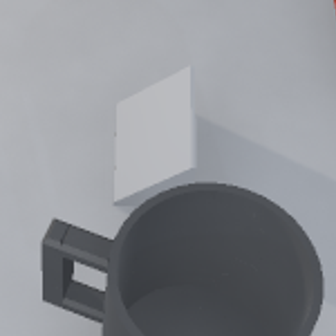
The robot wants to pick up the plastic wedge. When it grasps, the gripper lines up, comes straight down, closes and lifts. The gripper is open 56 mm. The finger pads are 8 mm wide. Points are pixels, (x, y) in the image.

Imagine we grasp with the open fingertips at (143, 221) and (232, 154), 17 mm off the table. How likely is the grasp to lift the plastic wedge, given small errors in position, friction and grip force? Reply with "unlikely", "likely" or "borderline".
unlikely
